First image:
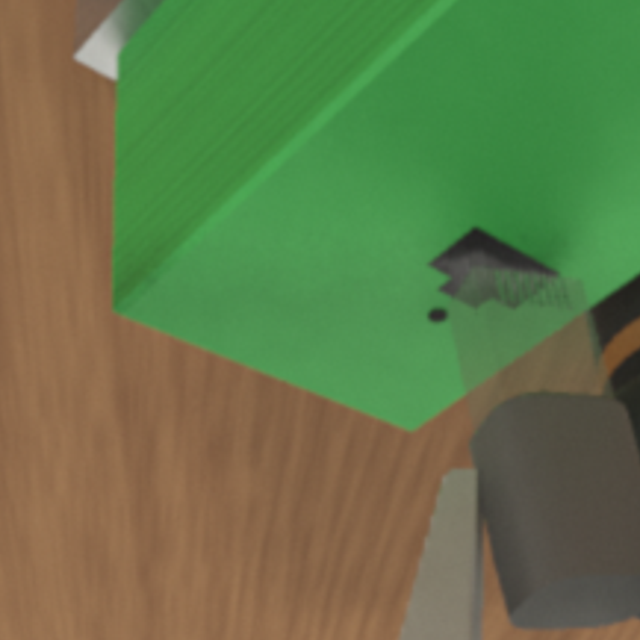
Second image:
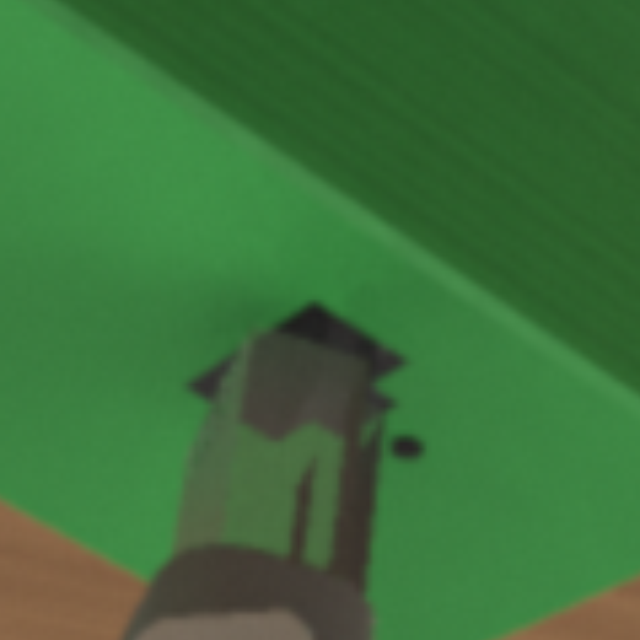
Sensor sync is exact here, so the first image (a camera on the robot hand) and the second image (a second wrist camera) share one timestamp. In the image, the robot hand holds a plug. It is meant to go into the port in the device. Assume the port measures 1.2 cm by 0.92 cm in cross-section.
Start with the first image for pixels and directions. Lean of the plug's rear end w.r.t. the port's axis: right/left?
Right
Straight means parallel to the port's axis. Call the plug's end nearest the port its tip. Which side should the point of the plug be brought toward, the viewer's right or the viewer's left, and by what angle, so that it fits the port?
The viewer's right, 4°
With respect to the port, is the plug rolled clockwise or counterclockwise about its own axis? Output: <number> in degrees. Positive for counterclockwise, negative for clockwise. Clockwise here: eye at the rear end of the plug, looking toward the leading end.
20
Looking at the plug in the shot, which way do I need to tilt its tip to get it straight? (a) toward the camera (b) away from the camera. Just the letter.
b
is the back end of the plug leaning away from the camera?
yes
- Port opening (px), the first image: [495, 269]
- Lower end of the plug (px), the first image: [514, 291]
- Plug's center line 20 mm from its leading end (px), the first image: [558, 472]
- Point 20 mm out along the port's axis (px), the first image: [522, 441]
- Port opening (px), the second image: [294, 374]
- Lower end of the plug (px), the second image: [276, 404]
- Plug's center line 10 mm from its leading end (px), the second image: [257, 548]
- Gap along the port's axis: 0.003 m
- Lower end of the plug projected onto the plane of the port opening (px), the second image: [285, 358]
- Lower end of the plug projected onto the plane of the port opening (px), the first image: [509, 266]
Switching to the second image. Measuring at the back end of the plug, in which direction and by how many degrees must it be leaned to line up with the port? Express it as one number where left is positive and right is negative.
+3°
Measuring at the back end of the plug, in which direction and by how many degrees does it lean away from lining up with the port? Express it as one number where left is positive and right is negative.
-3°
